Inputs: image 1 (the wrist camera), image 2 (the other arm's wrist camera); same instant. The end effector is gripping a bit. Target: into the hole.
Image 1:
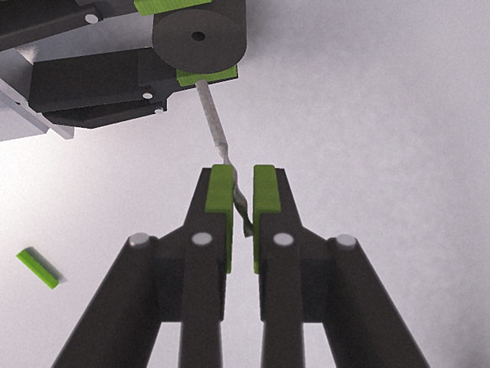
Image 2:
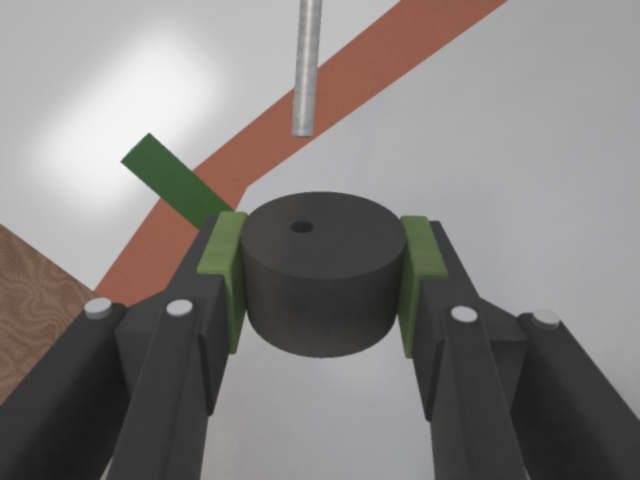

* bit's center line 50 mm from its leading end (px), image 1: (239,198)
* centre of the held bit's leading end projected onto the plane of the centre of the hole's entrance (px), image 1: (202,35)
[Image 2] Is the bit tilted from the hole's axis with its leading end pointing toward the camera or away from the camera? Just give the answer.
toward
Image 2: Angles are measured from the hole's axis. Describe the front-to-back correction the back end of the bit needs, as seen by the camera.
Leaning toward the camera
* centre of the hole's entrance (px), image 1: (198,36)
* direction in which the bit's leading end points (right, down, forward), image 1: [-0.30, -0.89, 0.33]
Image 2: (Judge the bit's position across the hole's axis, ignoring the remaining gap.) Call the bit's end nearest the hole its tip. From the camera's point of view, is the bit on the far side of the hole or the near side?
The far side
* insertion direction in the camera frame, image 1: [-0.02, -0.93, 0.36]
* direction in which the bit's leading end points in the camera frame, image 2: [-0.08, 0.96, 0.28]
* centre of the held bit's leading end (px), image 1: (200,82)
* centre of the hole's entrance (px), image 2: (302,226)
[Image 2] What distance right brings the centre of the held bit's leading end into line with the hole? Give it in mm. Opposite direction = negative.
0
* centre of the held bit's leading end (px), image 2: (301,137)
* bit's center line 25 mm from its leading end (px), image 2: (310,15)
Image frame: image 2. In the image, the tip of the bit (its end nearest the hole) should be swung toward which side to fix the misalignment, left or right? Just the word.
right
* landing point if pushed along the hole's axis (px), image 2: (302,223)
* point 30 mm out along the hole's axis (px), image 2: (301,106)
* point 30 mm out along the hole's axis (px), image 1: (196,99)
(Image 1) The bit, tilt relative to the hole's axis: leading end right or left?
left
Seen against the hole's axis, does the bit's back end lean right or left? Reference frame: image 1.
right
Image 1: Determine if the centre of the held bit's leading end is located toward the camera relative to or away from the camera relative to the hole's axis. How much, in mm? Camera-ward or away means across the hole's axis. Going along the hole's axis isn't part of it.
toward, 1 mm
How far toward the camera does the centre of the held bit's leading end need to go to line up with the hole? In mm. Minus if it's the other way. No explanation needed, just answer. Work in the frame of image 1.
-1
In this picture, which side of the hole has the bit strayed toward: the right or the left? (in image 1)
It has strayed toward the right.
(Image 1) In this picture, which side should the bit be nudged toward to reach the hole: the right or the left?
It should be nudged toward the left.
